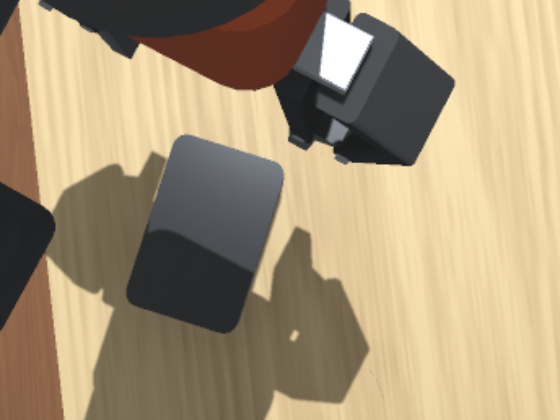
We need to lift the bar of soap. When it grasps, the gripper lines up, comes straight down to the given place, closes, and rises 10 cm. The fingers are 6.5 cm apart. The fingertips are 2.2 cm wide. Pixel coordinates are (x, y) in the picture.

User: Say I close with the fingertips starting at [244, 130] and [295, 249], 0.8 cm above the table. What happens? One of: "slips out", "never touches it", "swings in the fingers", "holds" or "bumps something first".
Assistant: slips out
